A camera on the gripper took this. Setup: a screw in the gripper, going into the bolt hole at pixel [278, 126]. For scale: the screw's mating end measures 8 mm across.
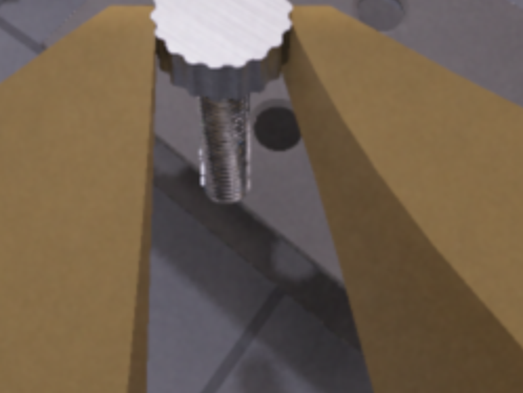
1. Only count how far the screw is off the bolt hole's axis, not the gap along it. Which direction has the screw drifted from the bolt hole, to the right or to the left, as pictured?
It has drifted to the left.
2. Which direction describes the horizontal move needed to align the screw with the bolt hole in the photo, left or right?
Right
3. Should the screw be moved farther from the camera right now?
Yes
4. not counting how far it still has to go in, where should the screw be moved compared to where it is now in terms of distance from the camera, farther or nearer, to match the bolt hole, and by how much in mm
farther, 14 mm
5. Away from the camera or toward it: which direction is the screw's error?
Toward the camera.
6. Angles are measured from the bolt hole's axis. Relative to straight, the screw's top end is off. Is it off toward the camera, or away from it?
away
